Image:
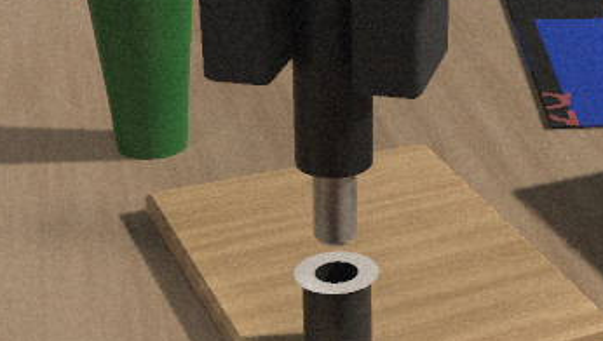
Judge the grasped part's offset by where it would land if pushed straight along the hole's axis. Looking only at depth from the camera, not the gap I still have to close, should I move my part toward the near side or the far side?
Toward the far side.
